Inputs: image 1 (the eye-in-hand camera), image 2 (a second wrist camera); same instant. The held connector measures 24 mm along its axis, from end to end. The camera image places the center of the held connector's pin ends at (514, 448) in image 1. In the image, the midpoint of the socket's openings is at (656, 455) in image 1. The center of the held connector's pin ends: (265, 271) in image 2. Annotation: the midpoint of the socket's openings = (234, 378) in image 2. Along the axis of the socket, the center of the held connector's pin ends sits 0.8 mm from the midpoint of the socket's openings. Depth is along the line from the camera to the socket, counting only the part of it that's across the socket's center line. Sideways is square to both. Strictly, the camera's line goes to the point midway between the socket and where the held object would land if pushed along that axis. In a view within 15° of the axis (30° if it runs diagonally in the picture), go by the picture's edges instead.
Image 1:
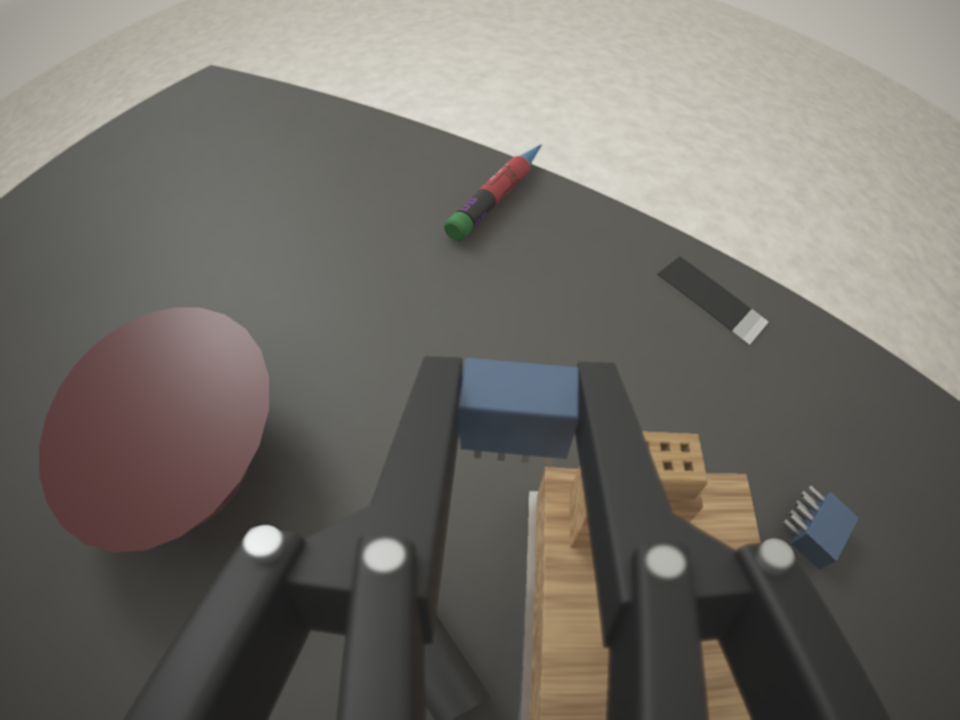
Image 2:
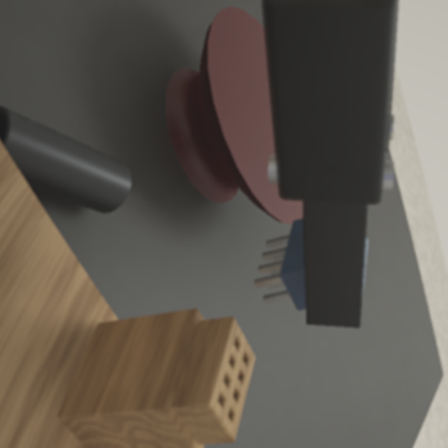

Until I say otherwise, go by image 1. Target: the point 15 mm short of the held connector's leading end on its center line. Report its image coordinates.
(517, 412)

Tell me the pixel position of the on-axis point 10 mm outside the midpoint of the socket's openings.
(670, 431)

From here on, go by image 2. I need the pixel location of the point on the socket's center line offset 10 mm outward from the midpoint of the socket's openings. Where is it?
(278, 374)

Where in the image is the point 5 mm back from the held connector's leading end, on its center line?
(284, 266)

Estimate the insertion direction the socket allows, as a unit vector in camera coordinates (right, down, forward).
[-0.95, 0.10, 0.30]

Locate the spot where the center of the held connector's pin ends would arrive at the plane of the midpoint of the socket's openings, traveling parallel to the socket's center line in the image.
(262, 271)

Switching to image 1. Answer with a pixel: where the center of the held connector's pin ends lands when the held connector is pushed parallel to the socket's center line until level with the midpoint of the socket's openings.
(513, 450)

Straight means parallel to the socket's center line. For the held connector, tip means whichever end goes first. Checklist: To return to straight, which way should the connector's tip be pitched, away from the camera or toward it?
The tip should be pitched 5° toward the camera.

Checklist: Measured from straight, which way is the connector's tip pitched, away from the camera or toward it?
The tip is pitched 5° away from the camera.

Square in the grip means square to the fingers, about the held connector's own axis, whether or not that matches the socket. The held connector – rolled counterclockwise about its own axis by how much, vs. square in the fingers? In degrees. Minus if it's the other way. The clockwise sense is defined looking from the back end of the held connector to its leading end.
-4

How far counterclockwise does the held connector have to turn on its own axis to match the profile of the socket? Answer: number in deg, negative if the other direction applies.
3

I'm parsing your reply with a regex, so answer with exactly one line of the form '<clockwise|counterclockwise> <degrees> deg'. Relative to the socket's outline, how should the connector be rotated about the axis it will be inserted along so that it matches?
counterclockwise 3 deg

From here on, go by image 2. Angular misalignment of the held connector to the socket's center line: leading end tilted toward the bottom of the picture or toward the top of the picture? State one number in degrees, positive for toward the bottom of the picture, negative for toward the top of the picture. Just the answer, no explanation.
4
